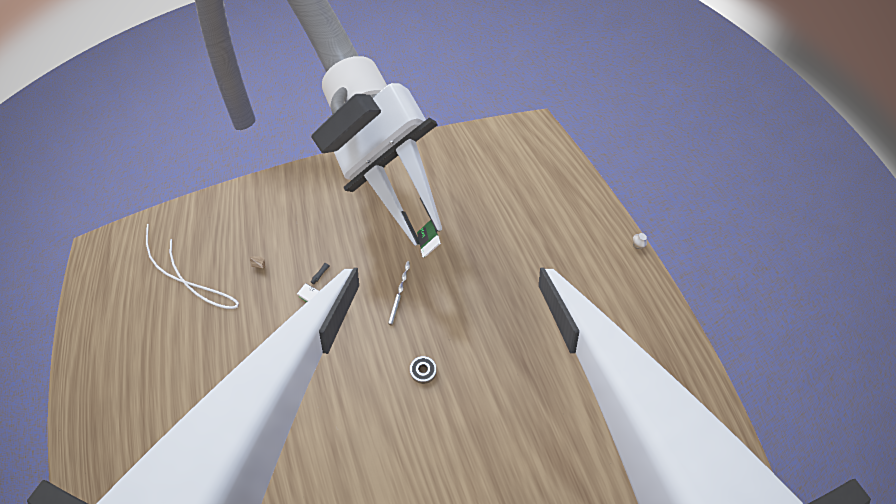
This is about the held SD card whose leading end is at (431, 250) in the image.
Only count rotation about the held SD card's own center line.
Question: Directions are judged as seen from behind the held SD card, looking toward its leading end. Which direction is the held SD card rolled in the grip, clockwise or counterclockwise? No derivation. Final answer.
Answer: clockwise

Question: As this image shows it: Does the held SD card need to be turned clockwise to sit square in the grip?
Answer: yes

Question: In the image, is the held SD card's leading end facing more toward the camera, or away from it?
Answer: toward
